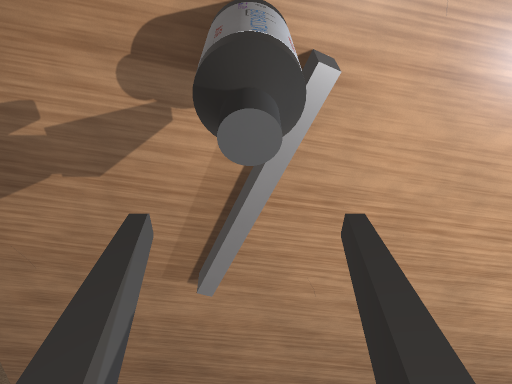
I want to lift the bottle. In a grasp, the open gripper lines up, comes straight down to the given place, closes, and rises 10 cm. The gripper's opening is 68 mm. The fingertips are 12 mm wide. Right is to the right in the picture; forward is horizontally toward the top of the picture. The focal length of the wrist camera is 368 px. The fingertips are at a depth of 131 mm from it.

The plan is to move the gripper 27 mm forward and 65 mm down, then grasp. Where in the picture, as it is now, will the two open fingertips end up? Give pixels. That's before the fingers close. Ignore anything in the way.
(171, 78) and (322, 80)

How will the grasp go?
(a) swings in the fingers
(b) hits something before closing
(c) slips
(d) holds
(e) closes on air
c

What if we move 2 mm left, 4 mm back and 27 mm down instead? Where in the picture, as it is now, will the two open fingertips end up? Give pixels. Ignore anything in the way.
(161, 186) and (323, 186)

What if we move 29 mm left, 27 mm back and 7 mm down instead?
(95, 261) and (260, 260)

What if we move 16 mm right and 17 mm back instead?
(200, 255) and (376, 255)

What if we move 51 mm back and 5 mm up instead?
(169, 319) and (328, 318)
